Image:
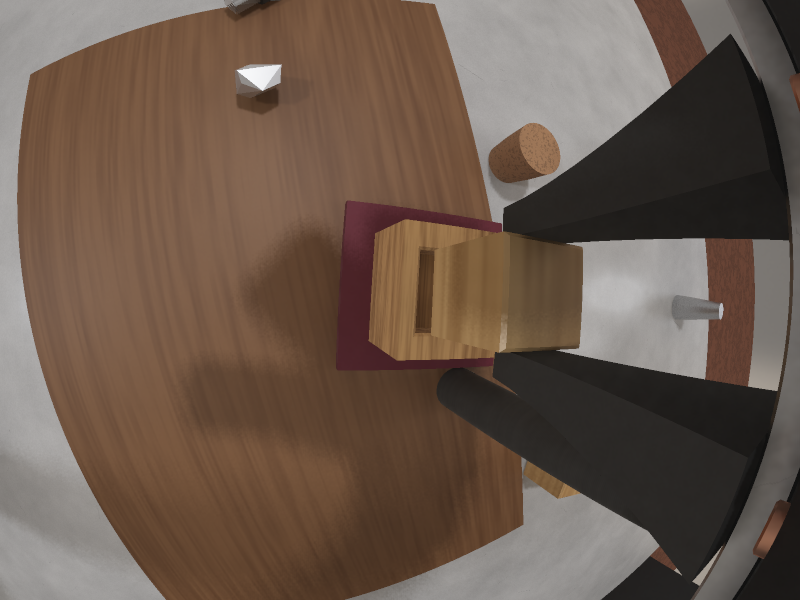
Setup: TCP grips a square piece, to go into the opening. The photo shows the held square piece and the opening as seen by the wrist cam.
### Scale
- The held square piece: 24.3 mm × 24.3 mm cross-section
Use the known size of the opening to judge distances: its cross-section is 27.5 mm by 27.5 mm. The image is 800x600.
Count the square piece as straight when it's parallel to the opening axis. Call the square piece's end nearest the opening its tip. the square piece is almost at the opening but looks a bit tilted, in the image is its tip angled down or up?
its tip is angled down.

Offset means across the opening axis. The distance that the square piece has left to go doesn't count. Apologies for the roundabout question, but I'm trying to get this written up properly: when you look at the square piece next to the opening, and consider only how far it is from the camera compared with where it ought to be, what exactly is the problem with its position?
It's too close to the camera
